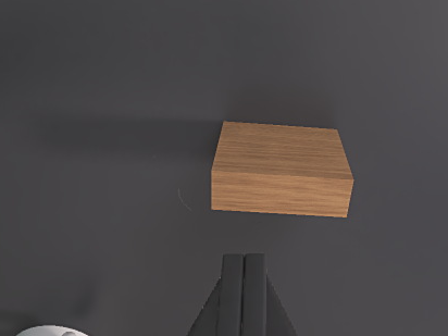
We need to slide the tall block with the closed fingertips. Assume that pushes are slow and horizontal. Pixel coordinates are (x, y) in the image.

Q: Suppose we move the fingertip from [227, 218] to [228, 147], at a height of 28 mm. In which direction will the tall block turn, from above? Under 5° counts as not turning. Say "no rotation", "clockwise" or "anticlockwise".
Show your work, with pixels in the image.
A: In the image, it goes mostly up.
The center of mass is at [280, 165].
The push's line passes left of the center of mass.
Pushing up, left of the center of mass, turns it clockwise.
Answer: clockwise
